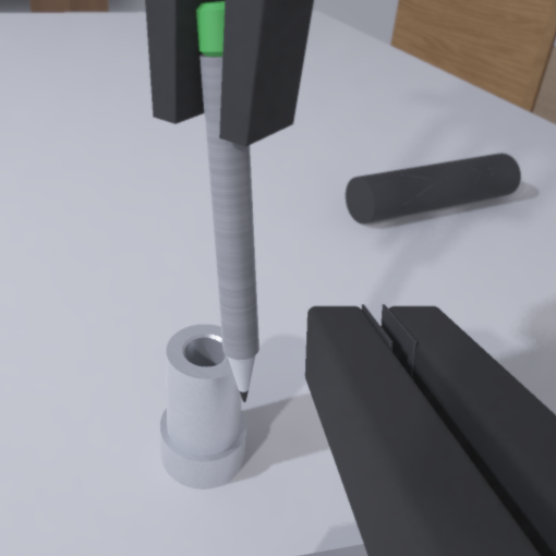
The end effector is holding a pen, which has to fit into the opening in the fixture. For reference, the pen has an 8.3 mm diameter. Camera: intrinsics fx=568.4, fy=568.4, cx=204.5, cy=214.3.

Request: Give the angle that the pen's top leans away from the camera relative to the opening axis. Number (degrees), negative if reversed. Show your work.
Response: If it were straight, the pen would be seen about 43° from end-on
It's seen about 49° from end-on
Its top leans 49 - 43 = 6° away from the camera, so its leading end points toward the camera
Answer: 6
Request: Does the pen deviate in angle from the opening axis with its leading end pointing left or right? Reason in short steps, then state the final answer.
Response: Leading end at [244, 401]
50 mm back along its center line: [232, 206]
If it were straight, that would be at [259, 217]
The difference has a component of 27.2 px left
At about 5.04 px/mm, that's 27.2 / 5.04 = 5.4 mm
Its top leans asin(5.4 / 50) = 6° that way, so its leading end points right
Answer: right
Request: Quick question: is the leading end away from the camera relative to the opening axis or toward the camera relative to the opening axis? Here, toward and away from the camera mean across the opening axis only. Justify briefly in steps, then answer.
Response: Leading end at [244, 401], opening at [205, 349]
Gap along the axis ≈ 0.2 mm
Pushed straight in, it lands at [244, 401]
Its miss has a component of 48.9 px toward the camera
Scale that way ≈ 2.9 px/mm
Offset = 48.9 / 2.9 = 16.9 mm
Answer: toward
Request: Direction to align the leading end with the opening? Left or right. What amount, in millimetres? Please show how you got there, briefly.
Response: Leading end at [244, 401], opening at [205, 349]
Gap along the axis ≈ 0.2 mm
Pushed straight in, it lands at [244, 401]
Its miss has a component of 41.4 px right
Scale that way ≈ 3.99 px/mm
Offset = 41.4 / 3.99 = 10.4 mm
Answer: left, 10.4 mm
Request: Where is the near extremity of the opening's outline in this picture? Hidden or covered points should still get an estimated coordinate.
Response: [204, 365]
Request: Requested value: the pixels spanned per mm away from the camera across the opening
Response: 2.6
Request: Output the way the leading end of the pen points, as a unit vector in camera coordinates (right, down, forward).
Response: [0.08, 0.92, 0.39]
